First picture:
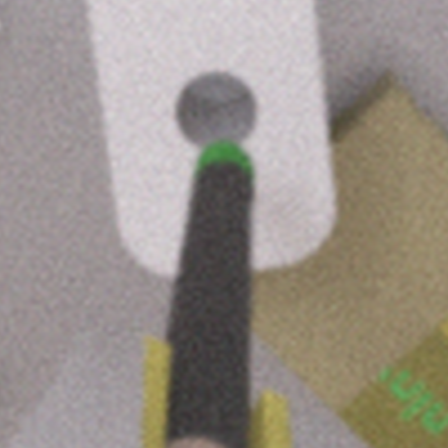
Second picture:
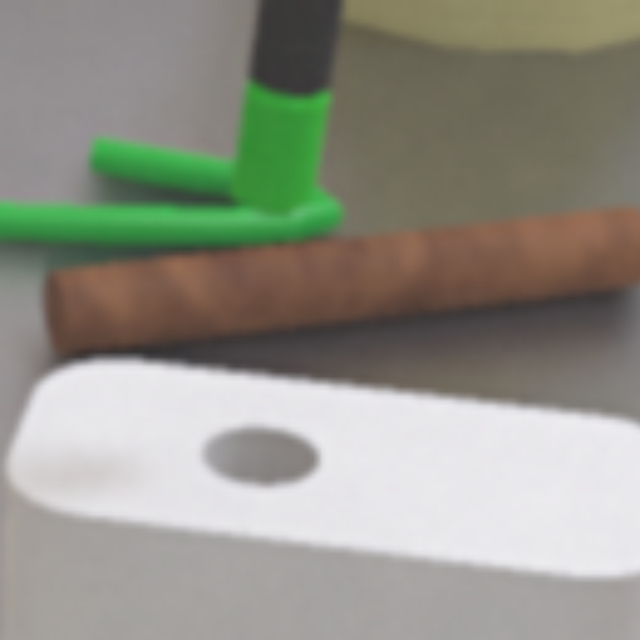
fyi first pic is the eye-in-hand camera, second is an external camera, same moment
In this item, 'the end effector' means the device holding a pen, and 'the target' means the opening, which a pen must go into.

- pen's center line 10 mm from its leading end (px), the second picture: x=287, y=90
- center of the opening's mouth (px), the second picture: x=260, y=456
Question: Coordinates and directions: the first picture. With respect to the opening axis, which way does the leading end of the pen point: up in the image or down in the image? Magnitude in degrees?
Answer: down, 5°
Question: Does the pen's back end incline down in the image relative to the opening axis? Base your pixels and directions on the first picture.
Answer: no
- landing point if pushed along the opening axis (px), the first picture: x=225, y=115
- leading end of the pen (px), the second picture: x=269, y=203
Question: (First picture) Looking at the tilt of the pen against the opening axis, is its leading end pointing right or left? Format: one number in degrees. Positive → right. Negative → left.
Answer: 1
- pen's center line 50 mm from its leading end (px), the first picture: x=213, y=281
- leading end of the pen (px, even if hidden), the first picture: x=224, y=169
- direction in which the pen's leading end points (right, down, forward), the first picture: [0.02, -0.19, 0.98]
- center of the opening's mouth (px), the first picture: x=216, y=112
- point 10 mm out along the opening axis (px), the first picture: x=215, y=132
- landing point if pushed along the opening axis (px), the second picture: x=252, y=460
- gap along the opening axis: 24.4 mm
